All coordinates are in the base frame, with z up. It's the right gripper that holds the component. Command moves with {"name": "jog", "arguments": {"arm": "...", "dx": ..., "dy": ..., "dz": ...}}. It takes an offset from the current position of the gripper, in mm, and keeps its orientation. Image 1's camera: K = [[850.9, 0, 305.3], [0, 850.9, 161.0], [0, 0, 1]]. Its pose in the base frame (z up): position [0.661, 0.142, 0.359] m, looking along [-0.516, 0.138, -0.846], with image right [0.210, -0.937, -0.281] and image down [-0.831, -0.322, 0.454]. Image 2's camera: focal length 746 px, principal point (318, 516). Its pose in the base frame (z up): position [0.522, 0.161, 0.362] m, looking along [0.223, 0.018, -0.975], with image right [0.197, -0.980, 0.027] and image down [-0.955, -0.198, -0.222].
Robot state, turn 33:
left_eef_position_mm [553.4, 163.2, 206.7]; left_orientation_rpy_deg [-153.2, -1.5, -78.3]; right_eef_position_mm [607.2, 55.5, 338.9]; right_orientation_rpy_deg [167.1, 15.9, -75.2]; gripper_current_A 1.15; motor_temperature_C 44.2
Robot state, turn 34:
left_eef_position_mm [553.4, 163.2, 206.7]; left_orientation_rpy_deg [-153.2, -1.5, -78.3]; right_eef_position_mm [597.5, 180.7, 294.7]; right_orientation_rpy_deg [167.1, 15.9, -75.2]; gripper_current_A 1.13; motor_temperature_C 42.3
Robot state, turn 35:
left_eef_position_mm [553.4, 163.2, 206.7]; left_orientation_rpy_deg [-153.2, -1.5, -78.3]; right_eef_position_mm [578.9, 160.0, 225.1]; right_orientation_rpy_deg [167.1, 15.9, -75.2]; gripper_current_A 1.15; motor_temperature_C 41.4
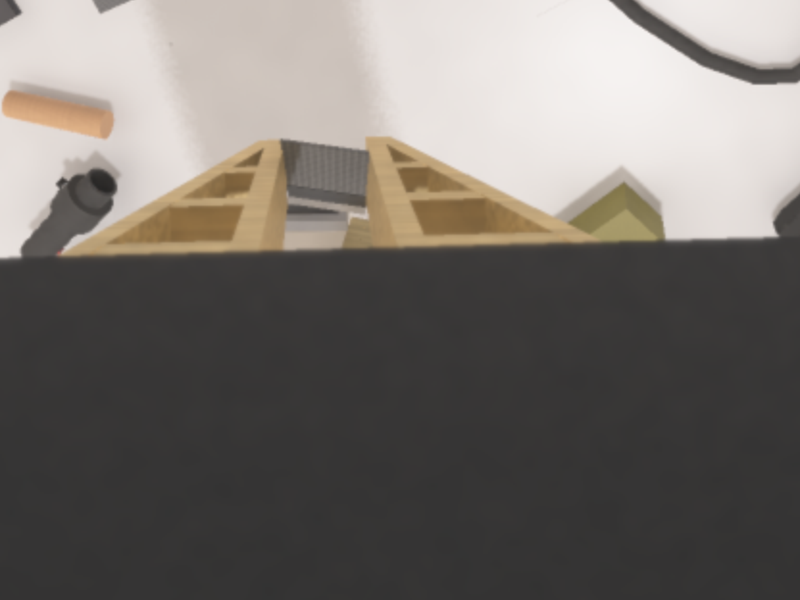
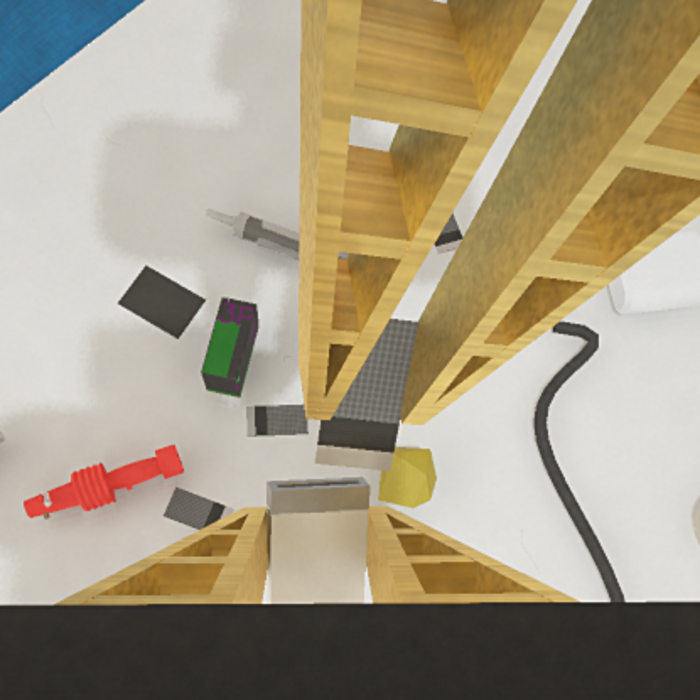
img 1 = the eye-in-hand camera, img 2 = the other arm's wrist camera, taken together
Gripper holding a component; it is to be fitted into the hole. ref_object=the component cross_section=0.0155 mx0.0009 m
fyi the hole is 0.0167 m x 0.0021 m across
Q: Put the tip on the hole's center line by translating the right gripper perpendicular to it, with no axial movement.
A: {"name": "jog", "arguments": {"arm": "right", "dx": -1.2, "dy": 6.7, "dz": 0.0}}
